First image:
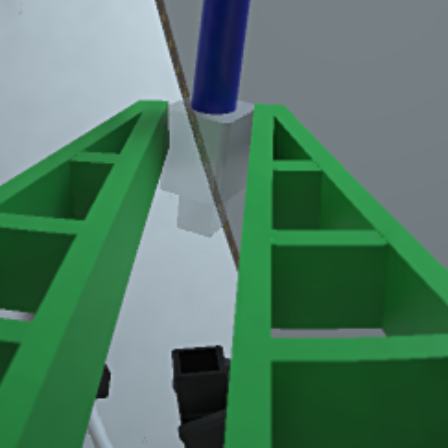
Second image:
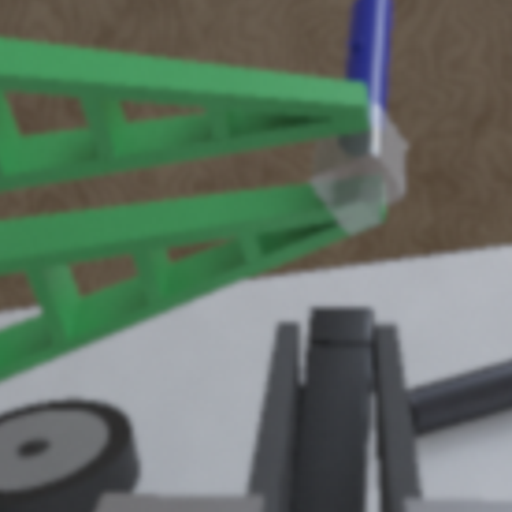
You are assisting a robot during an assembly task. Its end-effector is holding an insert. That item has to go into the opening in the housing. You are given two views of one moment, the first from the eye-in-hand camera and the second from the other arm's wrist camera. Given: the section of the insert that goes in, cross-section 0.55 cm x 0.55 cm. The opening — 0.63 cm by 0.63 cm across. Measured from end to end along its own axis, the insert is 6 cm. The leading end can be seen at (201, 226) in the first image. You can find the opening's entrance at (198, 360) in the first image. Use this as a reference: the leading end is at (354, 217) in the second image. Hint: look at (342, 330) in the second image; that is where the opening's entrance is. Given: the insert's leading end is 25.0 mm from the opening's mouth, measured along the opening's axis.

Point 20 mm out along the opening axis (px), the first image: (187, 258)
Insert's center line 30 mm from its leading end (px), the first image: (222, 35)
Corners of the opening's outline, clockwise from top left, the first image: (178, 351), (215, 348), (219, 370), (180, 373)
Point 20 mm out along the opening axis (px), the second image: (348, 249)
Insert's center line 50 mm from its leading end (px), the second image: (369, 36)
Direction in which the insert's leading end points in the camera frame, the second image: [-0.06, 0.69, -0.72]
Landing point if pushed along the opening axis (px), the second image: (348, 315)
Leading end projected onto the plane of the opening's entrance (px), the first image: (213, 356)

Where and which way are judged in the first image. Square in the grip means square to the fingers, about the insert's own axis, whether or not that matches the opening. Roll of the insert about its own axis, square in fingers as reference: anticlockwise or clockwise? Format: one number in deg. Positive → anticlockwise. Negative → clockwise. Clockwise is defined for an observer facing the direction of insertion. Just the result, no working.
-21

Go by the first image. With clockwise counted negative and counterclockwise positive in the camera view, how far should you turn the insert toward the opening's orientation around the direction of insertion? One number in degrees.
+30°

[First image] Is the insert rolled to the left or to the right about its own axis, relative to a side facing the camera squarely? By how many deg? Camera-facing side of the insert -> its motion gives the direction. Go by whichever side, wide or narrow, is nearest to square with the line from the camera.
Left, 24°

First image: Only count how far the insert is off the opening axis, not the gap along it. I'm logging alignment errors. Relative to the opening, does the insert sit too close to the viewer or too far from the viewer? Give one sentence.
It sits too far from the viewer.

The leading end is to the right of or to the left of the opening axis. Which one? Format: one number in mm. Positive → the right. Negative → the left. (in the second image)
0.7

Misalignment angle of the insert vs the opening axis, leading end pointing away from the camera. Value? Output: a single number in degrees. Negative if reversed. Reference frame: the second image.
9

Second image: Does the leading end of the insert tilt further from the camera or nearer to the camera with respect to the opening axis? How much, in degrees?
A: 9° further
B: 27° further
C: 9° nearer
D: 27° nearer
A
